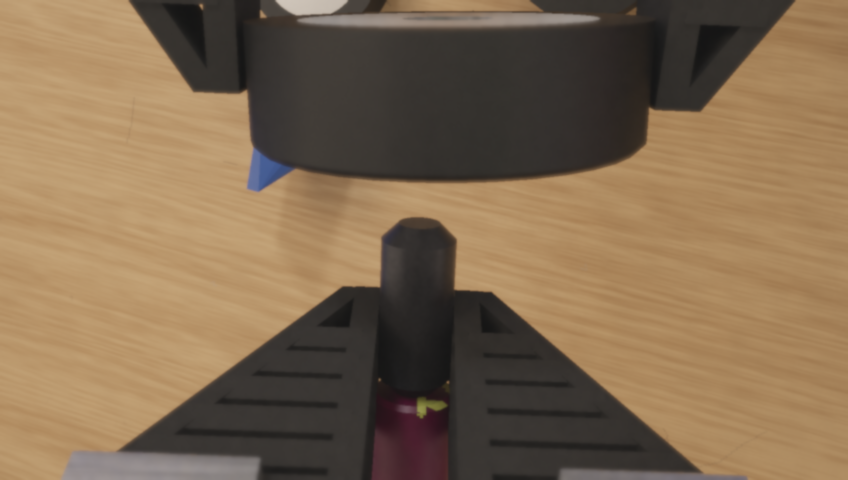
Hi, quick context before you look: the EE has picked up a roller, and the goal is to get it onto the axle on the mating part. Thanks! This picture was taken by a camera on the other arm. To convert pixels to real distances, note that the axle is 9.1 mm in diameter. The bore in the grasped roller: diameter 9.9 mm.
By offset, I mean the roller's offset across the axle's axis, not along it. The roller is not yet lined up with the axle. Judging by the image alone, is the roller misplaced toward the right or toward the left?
Toward the right
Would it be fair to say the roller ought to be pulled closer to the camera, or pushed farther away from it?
pushed
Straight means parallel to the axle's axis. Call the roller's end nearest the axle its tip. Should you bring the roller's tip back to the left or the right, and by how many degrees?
The left, 3°
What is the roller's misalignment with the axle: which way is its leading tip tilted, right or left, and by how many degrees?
Right, 3 degrees
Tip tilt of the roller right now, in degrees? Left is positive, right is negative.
-3°
